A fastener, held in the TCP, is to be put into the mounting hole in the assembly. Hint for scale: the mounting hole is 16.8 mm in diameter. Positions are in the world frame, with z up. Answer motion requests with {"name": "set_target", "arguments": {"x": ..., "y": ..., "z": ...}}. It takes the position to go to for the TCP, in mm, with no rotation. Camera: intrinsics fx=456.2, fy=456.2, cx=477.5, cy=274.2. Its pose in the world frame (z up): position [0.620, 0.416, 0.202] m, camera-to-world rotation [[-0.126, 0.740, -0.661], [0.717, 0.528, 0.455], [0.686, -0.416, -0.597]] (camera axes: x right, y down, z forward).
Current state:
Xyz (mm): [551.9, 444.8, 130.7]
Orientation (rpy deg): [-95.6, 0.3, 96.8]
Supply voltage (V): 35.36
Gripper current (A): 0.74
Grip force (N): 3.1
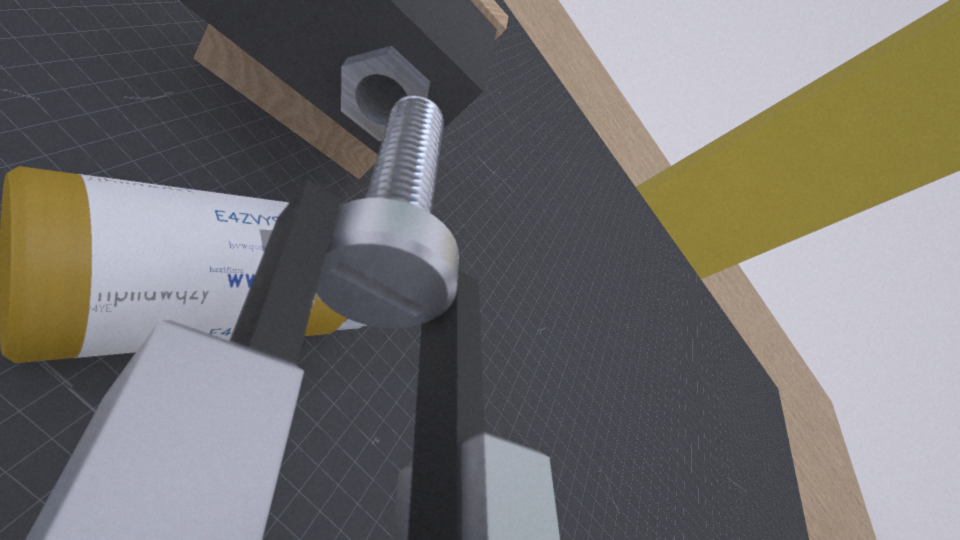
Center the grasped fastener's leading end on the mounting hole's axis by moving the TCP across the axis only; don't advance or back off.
{"name": "set_target", "arguments": {"x": 552.1, "y": 435.4, "z": 122.6}}
